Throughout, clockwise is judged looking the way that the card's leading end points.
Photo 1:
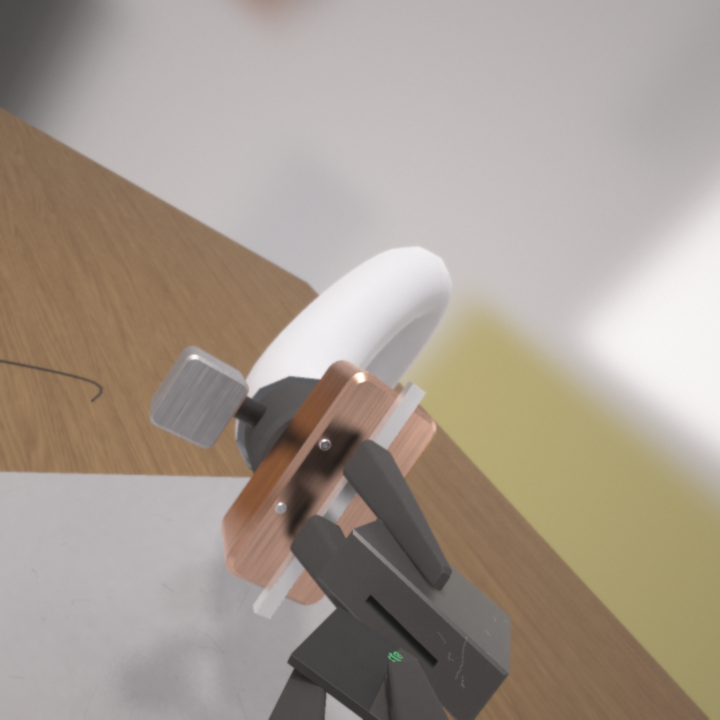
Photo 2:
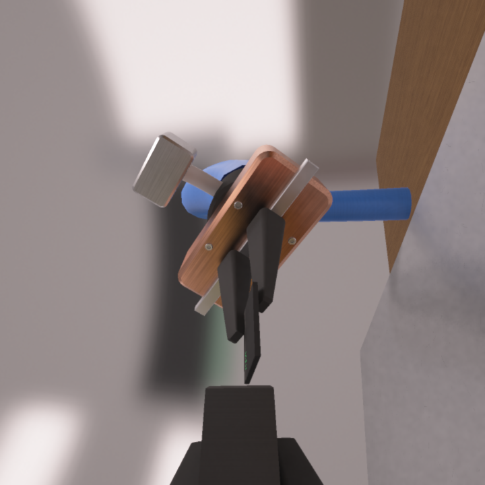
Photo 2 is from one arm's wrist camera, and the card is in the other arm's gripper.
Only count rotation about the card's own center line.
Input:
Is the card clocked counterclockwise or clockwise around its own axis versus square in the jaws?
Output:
Clockwise
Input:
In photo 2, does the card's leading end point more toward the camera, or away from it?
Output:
Toward
